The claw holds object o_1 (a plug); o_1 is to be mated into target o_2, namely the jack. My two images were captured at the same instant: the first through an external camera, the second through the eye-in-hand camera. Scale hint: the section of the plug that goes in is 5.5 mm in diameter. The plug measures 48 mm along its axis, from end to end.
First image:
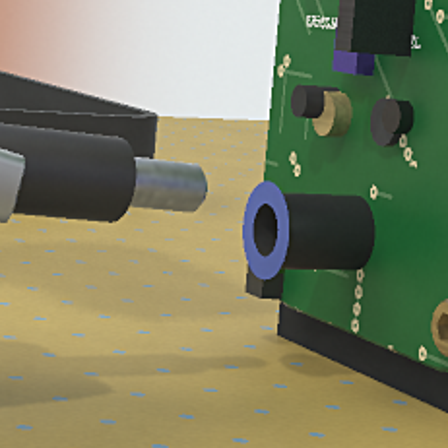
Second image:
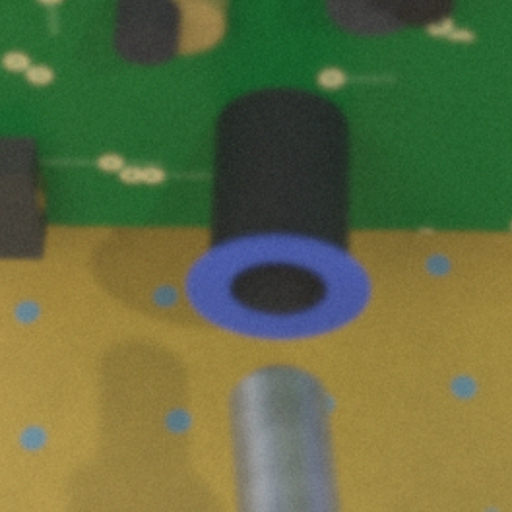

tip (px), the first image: [198, 188]
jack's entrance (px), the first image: [265, 230]
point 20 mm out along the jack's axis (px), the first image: [105, 225]
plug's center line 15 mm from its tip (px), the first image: [82, 176]
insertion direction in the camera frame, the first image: [0.90, 0.09, 0.43]
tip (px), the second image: [276, 385]
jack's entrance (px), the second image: [278, 288]
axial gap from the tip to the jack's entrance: 9 mm
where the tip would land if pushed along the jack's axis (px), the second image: [280, 246]
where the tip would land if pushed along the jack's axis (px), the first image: [269, 191]
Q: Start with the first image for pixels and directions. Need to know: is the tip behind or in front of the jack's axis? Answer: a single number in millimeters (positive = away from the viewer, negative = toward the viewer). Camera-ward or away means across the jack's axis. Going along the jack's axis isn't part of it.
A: -1
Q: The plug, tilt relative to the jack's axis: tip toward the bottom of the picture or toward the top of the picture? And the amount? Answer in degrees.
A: 3° down
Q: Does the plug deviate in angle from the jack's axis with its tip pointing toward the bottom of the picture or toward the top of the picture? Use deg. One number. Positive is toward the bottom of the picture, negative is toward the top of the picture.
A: 3
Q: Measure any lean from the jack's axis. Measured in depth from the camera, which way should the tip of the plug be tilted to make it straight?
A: Toward the camera
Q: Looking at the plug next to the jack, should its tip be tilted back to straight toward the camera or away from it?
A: Its tip should be tilted back toward the camera.
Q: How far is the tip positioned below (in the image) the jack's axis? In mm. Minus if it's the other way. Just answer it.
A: -4
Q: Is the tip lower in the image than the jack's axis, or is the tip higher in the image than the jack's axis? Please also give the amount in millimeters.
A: 4 mm higher
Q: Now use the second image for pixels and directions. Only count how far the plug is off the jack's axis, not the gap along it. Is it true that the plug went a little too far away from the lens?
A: No
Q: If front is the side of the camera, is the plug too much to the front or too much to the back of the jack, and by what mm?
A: Too much to the front, 4 mm.
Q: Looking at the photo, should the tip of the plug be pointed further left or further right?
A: It should be pointed further right.
